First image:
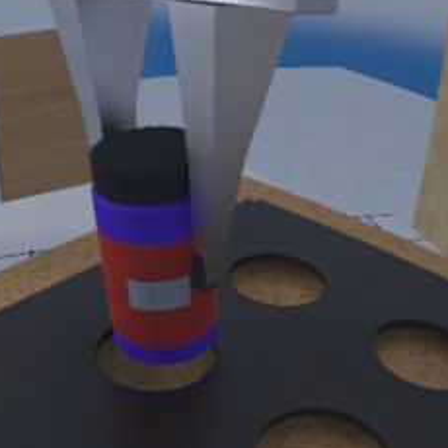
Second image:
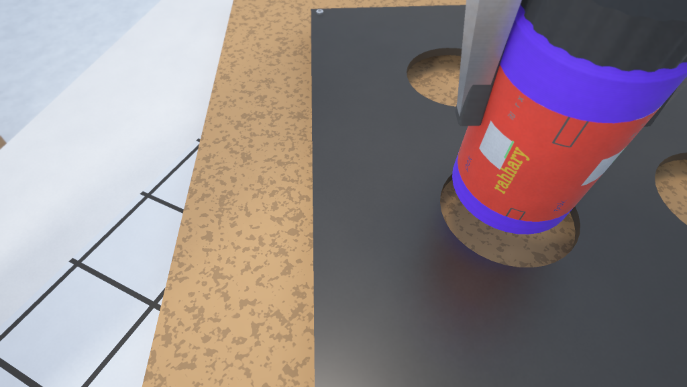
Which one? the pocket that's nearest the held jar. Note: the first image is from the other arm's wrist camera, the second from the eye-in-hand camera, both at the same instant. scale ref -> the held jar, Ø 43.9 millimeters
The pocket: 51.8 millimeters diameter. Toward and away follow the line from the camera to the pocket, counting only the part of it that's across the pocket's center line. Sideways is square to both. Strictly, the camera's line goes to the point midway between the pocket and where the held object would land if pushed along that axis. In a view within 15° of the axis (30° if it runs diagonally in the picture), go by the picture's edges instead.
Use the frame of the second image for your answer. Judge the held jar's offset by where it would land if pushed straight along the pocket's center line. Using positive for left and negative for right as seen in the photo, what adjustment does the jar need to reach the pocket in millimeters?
-3.1 mm
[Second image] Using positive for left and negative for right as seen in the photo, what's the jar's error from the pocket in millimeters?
+3.1 mm
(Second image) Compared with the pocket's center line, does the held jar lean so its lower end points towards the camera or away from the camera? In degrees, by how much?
away, 5°
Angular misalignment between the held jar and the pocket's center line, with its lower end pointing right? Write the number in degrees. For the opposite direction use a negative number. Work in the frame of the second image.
-4
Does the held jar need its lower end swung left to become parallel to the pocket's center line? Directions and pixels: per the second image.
no
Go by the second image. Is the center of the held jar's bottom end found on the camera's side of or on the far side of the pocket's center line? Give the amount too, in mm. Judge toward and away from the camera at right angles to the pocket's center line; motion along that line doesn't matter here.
far side, 5.0 mm
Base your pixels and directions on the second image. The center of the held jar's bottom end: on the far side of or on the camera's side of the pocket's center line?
far side
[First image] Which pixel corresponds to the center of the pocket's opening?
[155, 350]
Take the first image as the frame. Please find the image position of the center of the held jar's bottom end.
[166, 332]
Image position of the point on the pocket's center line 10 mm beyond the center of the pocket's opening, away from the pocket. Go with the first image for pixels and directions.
[155, 331]
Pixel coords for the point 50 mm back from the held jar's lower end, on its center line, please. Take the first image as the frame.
[156, 231]
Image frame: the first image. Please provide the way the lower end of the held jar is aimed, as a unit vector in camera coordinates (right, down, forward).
[0.06, 0.73, 0.68]
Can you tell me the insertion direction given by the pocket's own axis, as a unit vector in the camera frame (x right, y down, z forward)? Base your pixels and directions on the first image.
[-0.02, 0.79, 0.62]
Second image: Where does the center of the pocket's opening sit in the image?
[508, 208]
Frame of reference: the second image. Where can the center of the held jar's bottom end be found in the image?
[509, 185]
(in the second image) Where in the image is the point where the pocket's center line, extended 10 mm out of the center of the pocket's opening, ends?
[516, 191]
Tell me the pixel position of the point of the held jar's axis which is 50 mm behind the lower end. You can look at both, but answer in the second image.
[568, 84]
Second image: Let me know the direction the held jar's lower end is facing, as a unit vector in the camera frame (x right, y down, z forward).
[-0.01, 0.55, 0.83]
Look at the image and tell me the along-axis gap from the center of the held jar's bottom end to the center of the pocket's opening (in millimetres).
6.3 mm
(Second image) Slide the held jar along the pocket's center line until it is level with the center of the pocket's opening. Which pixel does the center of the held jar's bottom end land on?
[504, 196]
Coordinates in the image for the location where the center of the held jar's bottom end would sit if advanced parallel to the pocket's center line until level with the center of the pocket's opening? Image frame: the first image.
[166, 344]
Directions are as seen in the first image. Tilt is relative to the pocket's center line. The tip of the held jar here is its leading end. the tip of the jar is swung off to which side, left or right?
right
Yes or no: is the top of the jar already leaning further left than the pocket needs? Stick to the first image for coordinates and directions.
yes
